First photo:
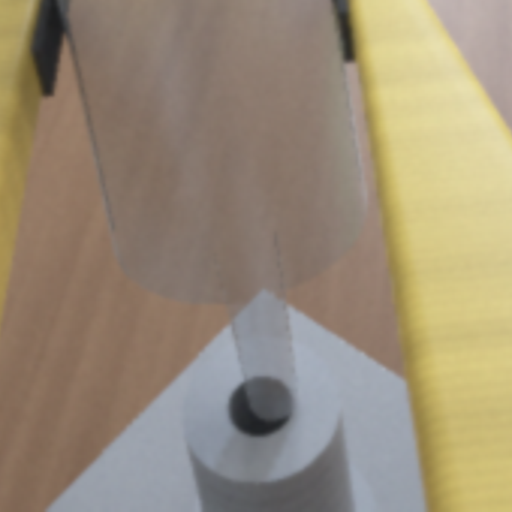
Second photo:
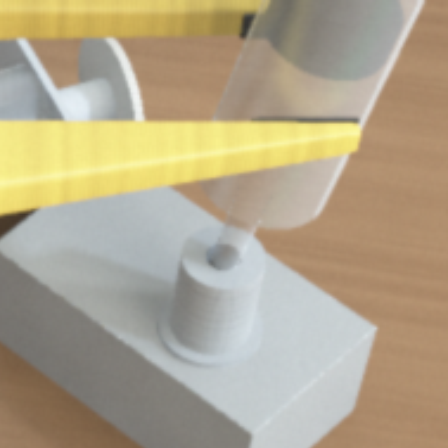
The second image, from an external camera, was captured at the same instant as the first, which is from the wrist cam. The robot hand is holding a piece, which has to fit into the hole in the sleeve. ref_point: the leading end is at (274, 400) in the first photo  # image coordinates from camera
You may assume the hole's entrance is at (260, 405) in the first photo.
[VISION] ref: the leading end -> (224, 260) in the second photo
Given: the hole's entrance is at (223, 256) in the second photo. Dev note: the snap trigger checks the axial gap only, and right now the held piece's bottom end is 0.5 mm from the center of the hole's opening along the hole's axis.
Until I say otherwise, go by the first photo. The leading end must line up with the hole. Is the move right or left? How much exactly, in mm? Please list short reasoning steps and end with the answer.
Leading end at (274, 400), hole at (260, 405)
Gap along the axis ≈ 0.5 mm
Pushed straight in, it lands at (275, 404)
Its miss has a component of 15.0 px right
Scale that way ≈ 11.43 px/mm
Offset = 15.0 / 11.43 = 1.3 mm
Answer: Left, 1.3 mm
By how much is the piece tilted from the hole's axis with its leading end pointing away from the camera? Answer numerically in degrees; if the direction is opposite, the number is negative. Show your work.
If it were straight, the piece would be seen about 37° from end-on
It's seen about 48° from end-on
Its rear end leans 48 - 37 = 11° away from the camera, so its leading end points towards the camera
Answer: -11
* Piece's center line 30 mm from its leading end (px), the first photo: (217, 96)
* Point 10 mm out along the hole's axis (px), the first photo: (245, 325)
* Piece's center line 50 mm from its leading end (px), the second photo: (328, 29)
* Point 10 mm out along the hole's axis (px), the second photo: (231, 214)
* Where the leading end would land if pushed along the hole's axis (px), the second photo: (223, 262)
